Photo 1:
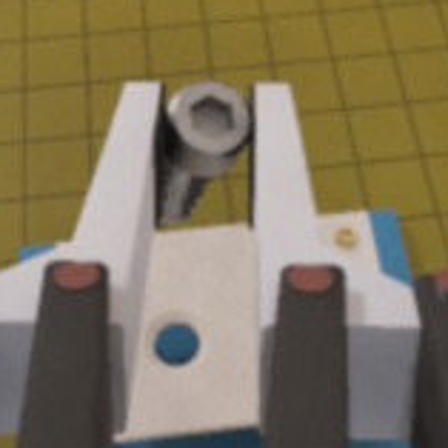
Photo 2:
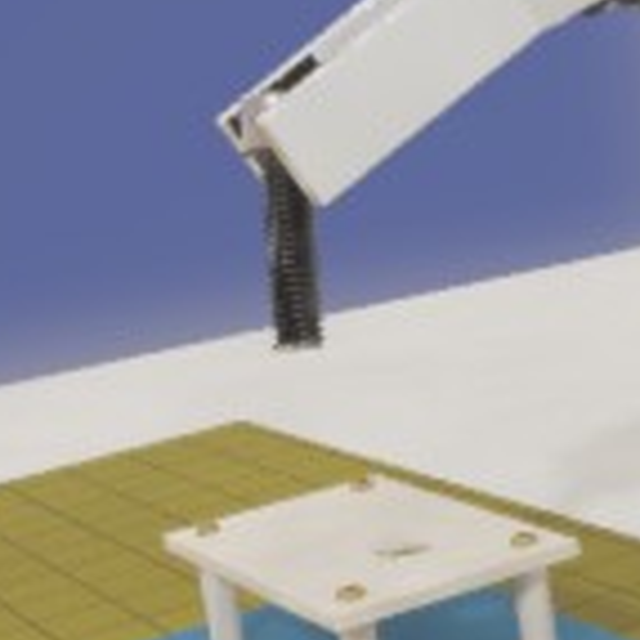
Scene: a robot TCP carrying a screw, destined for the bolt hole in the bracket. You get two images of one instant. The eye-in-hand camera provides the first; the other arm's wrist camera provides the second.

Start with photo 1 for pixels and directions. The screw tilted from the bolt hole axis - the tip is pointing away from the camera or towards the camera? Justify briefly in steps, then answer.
Tip at x=172, y=202
30 mm back along its center line: x=204, y=133
If it were straight, that would be at x=164, y=100
The difference has a component of 31.6 px towards the camera
At about 5.64 px/mm, that's 31.6 / 5.64 = 5.6 mm
Its top leans asin(5.6 / 30) = 11° that way, so its tip points away from the camera
Answer: away
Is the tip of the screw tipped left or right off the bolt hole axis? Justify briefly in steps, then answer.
Tip at x=172, y=202
30 mm back along its center line: x=204, y=133
If it were straight, that would be at x=164, y=100
The difference has a component of 36.8 px right
At about 6.78 px/mm, that's 36.8 / 6.78 = 5.4 mm
Its top leans asin(5.4 / 30) = 10° that way, so its tip points left
Answer: left
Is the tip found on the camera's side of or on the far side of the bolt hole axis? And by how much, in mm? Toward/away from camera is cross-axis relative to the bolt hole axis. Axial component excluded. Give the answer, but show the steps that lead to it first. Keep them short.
Photo 1: tip at x=172, y=202, bolt hole at x=176, y=341
Photo 2: tip at x=298, y=348, bolt hole at x=405, y=543
Let g be the gap along the axis, d the offset away from photo 1's camera, and s the offset to the right in photo 1
s ≈ 1.2 mm
In photo 1 it looks 22.5 mm out along the axis: 0.38 g + 0.92 d - 0.01 s = 22.5
In photo 2 it looks 29.6 mm out along the axis: 0.96 g - 0.12 d + 0.25 s = 29.6
Solving: g = 31.9 mm, d = 11.3 mm
Answer: far side, 11.3 mm
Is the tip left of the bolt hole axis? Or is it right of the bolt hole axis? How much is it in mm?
right, 1.2 mm
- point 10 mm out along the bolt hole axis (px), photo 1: x=174, y=318
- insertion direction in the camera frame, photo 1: [-0.01, 0.65, 0.76]
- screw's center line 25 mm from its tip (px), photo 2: x=287, y=173
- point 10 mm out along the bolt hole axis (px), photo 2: x=395, y=478
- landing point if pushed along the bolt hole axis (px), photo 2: x=334, y=561
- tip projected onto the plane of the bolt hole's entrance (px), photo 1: x=178, y=285
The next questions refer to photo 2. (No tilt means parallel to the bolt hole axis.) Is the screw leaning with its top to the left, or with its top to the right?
Top to the right
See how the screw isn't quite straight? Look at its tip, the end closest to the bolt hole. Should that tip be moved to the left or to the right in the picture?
Right
